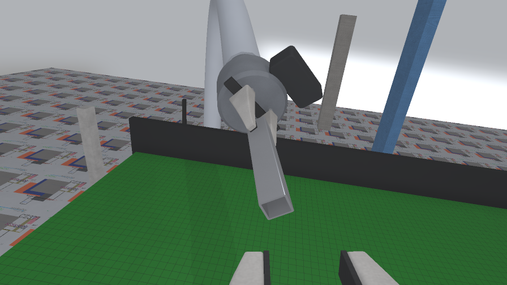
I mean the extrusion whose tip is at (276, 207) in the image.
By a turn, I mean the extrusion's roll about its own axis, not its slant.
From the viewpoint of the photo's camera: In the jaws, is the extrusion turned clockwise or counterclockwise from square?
clockwise

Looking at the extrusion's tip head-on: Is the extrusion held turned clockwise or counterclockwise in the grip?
clockwise

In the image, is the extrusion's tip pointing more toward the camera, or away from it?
toward
